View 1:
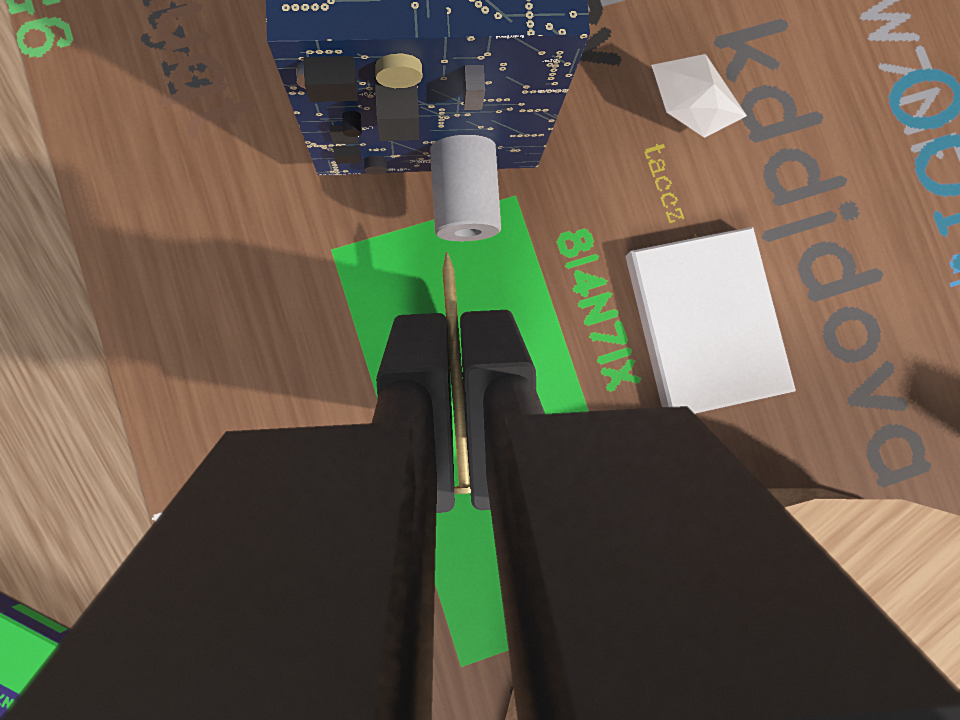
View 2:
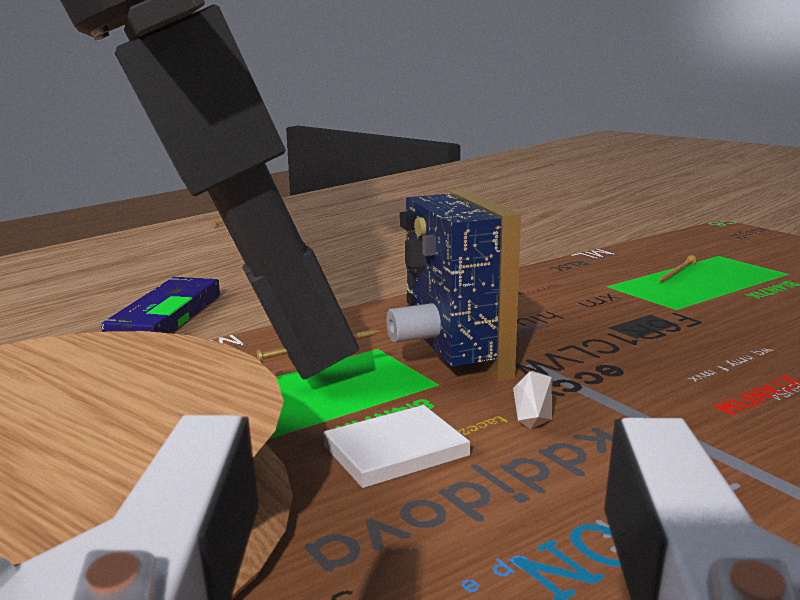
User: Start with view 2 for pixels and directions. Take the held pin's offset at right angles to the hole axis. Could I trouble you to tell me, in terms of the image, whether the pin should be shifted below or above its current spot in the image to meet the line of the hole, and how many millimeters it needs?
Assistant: Above, 1 mm

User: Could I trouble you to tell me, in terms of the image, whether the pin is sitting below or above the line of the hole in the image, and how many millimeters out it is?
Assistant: Below, 1 mm

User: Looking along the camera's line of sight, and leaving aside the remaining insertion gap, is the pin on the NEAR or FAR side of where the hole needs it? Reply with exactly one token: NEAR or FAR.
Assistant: FAR

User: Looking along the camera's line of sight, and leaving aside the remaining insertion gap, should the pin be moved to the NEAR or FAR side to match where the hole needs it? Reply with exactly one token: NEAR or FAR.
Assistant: NEAR

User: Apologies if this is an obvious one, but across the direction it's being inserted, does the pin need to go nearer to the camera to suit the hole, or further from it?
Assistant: nearer

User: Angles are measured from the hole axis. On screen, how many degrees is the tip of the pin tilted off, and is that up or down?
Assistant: 4°, up

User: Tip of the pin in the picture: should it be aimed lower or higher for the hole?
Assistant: lower
